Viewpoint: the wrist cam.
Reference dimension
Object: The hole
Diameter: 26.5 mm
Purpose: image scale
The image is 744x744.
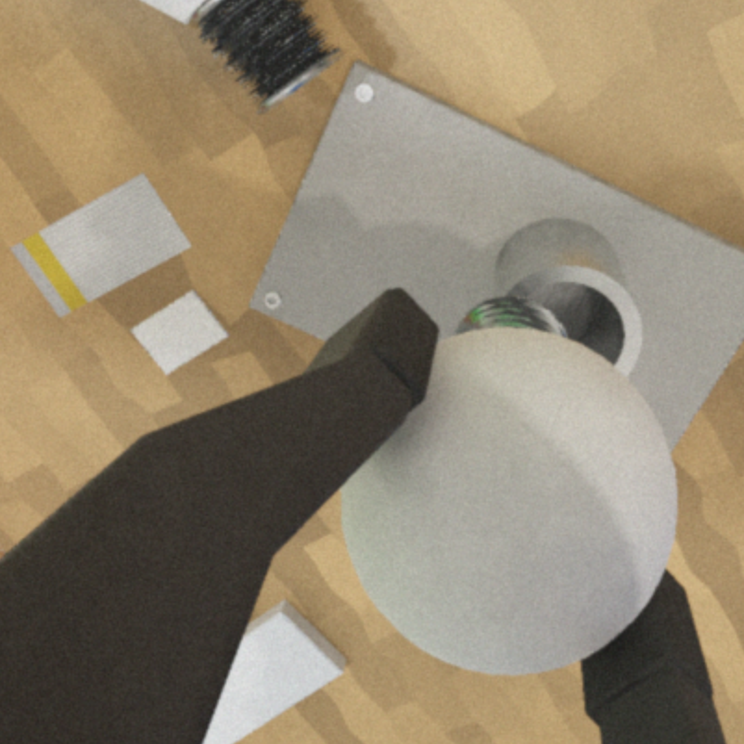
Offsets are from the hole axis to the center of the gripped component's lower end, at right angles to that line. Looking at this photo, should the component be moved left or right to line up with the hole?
It should be moved right.
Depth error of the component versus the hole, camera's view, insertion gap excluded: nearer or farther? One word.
nearer
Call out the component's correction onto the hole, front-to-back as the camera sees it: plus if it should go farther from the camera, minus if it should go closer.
+2.6 mm
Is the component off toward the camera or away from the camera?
toward the camera
